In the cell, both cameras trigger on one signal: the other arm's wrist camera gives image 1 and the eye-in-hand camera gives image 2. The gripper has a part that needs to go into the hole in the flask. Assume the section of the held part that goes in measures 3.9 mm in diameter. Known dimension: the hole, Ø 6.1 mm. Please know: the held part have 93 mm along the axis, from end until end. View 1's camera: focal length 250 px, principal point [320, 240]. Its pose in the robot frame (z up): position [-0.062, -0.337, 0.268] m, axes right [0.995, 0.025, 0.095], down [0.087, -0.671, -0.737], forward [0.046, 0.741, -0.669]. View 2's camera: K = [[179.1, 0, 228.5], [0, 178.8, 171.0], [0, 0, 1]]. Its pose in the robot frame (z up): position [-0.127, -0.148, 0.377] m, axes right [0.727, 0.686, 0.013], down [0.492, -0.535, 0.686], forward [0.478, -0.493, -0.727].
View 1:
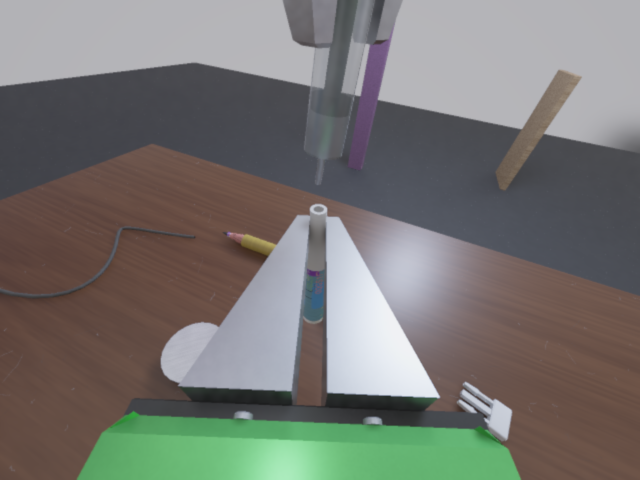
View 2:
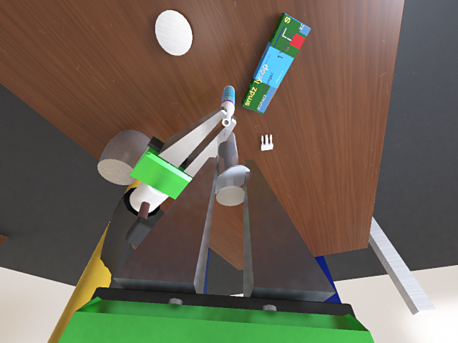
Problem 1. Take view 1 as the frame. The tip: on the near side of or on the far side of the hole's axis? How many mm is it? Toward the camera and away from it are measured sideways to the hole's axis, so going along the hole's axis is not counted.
Far side, 0.3 mm
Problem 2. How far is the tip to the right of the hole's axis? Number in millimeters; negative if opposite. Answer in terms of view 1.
-1.1
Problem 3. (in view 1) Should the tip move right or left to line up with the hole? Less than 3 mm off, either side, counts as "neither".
neither
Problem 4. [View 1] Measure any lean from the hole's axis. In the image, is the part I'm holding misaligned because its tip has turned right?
No
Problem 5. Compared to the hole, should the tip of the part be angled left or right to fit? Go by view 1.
Right.
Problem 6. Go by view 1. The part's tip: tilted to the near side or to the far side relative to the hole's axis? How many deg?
Near side, 1°
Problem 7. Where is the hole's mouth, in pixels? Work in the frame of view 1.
[318, 209]
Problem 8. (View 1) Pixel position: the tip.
[317, 183]
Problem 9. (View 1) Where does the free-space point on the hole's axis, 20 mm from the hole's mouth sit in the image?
[320, 176]
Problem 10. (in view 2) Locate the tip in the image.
[225, 128]
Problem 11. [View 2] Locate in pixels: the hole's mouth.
[226, 122]
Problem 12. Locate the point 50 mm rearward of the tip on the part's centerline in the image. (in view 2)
[227, 158]
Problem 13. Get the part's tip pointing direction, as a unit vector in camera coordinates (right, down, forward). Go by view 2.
[-0.06, -0.70, 0.71]
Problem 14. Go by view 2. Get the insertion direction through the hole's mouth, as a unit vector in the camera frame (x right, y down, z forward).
[0.03, -0.66, 0.75]
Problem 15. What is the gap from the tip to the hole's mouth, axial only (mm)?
16.0 mm
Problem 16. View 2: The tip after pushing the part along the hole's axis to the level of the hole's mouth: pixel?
[225, 121]
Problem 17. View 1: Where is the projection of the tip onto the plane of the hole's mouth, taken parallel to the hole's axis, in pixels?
[316, 208]
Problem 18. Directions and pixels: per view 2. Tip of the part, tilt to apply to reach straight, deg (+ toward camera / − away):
-3°
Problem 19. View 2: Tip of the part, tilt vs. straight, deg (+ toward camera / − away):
3°
